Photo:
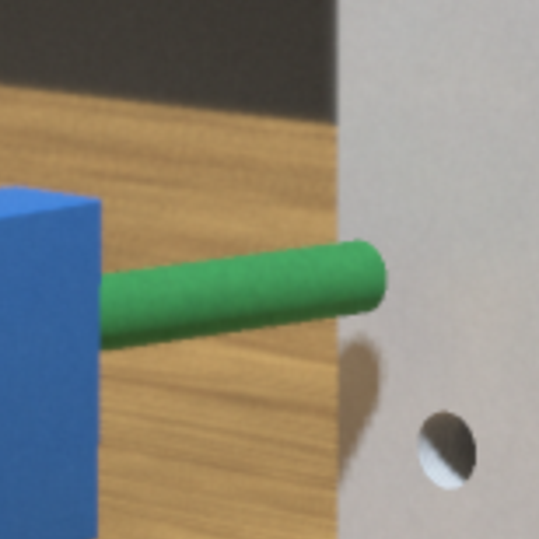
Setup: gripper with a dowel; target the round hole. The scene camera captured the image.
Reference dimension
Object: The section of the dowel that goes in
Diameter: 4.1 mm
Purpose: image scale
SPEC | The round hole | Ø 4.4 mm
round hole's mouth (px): [446, 450]
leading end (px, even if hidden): [367, 275]
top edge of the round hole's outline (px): [439, 411]
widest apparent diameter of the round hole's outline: 78 px
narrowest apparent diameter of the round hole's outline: 58 px
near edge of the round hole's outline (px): [475, 445]
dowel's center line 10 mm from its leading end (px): [237, 294]
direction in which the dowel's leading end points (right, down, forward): [0.69, -0.07, 0.72]
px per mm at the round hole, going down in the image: 17.9
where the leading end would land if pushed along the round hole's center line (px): [404, 269]

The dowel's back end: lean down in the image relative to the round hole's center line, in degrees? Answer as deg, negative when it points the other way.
-1

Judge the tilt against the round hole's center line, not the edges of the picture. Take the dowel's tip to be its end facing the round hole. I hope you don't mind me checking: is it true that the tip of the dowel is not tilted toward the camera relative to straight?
No

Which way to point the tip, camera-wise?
Away from the camera.
